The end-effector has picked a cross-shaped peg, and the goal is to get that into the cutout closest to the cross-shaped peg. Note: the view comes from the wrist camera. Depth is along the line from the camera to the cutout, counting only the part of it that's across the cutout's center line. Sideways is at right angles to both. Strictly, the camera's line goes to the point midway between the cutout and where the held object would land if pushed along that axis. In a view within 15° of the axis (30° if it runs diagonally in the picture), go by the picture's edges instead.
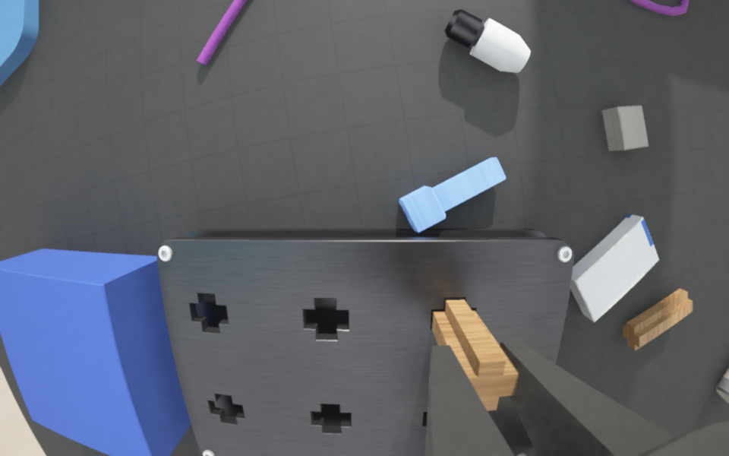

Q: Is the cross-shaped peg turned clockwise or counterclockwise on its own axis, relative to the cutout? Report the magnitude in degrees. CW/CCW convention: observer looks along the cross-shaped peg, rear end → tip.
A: 0°

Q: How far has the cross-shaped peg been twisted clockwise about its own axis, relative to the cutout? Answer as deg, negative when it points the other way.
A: 0

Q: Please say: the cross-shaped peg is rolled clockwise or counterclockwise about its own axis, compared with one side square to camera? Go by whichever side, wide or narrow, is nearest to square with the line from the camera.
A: Clockwise
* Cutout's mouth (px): [453, 319]
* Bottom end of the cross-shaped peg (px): [453, 320]
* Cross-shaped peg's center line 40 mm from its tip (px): [483, 377]

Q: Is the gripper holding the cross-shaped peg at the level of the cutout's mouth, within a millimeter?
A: Yes
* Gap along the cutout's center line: 0.2 mm
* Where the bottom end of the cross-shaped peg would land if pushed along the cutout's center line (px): [453, 319]
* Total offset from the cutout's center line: 0.3 mm
